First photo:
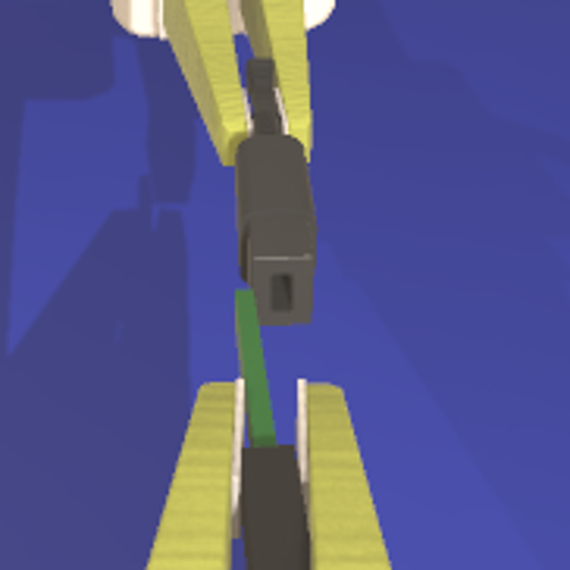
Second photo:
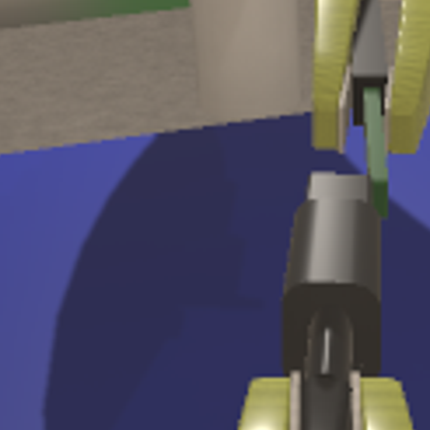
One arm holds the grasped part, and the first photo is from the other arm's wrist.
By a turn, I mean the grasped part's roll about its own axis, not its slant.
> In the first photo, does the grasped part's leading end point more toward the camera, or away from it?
toward
